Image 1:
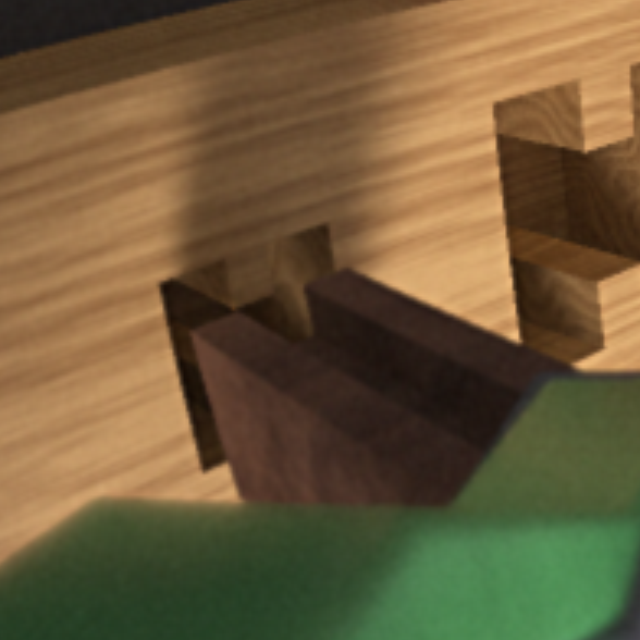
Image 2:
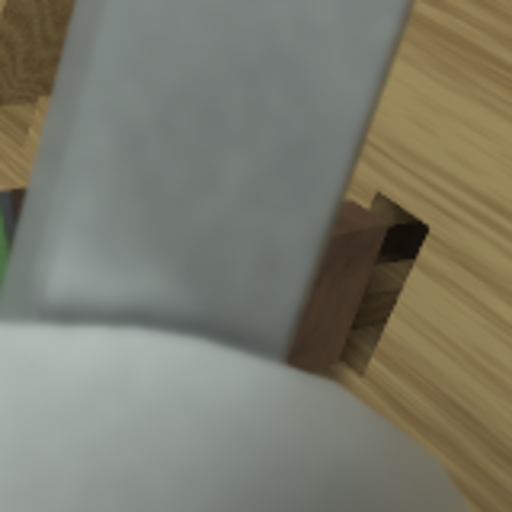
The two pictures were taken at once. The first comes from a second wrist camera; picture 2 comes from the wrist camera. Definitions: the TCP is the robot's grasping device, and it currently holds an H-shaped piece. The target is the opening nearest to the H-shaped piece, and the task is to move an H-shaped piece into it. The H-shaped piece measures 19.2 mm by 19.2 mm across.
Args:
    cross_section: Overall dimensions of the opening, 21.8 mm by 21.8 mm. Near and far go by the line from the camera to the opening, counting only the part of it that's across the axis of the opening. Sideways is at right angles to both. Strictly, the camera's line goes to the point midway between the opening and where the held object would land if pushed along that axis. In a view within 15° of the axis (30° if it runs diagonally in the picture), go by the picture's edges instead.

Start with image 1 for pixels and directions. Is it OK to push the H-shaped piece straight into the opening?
No. Tilt the H-shaped piece's tail end 2° toward the top of the picture and 4° to the far side, pivoting on its leading end. Turn it 3° clockwise, as seen from its tail end. Move the H-shaped piece 2.1 mm toward the top of the picture. Then slide it straight in.
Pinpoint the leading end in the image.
x=289, y=381
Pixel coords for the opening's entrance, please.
x=263, y=346
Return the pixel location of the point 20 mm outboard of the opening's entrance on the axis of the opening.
x=358, y=393
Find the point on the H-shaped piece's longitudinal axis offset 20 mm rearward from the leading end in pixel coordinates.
x=379, y=437
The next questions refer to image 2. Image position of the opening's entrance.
x=329, y=254
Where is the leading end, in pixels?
x=301, y=252
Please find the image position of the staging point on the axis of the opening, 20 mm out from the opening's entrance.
x=215, y=271
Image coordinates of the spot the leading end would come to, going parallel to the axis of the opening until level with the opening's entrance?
x=340, y=246
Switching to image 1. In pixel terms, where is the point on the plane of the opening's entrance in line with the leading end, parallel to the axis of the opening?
x=258, y=365
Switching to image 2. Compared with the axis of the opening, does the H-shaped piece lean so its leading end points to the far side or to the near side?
far side
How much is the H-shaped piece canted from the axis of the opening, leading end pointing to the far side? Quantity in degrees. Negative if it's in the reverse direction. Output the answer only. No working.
3
